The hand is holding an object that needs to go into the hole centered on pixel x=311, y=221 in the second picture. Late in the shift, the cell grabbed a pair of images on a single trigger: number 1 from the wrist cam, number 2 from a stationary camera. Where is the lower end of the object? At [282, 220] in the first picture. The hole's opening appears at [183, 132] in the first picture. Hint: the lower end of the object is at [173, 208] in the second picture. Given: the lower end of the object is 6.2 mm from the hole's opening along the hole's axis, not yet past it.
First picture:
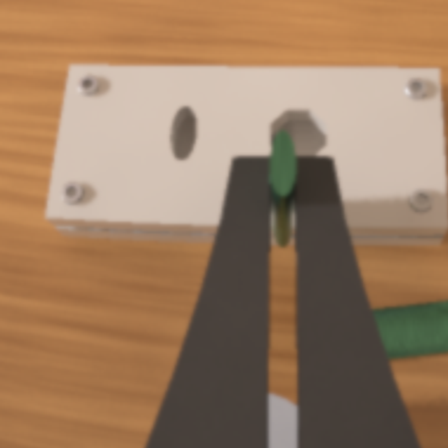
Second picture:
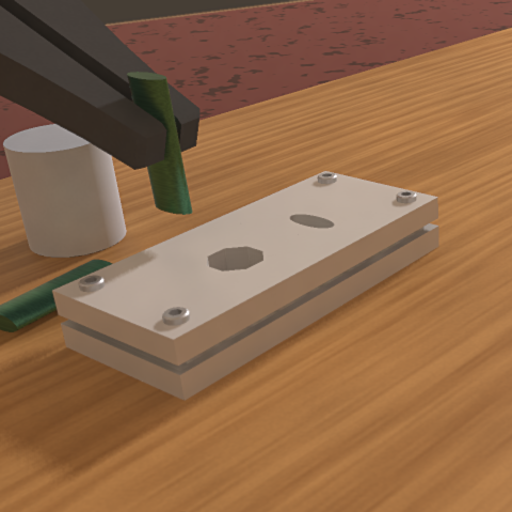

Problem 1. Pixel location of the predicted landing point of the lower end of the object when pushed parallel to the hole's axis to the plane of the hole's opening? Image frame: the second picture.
[178, 234]
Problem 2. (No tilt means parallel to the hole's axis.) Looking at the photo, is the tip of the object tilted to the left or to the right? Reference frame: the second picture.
To the right.
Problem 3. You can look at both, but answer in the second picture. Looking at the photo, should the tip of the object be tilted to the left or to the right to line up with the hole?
To the left.
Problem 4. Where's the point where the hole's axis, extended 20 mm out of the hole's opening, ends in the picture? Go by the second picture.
[303, 137]
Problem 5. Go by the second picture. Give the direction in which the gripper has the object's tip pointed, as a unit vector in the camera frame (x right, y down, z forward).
[0.05, 0.86, 0.50]
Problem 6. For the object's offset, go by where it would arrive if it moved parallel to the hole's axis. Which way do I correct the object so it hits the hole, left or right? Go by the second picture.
right
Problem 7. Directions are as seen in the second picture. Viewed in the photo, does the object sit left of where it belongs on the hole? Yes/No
Yes
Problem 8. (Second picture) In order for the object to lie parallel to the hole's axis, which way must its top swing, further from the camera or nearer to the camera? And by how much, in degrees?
further, 1°
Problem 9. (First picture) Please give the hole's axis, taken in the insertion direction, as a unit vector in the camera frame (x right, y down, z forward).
[0.04, 0.50, 0.86]
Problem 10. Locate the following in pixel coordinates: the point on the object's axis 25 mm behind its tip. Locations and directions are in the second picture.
[151, 98]
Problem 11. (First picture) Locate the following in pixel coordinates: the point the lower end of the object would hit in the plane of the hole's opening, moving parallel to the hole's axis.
[284, 229]
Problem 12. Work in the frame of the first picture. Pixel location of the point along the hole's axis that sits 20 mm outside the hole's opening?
[168, 89]
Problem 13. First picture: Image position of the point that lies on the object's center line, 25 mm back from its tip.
[282, 173]
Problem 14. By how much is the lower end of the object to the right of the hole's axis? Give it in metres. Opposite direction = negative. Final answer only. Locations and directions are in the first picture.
0.0147
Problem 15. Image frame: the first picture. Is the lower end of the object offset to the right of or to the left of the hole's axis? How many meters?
right, 0.0147 m
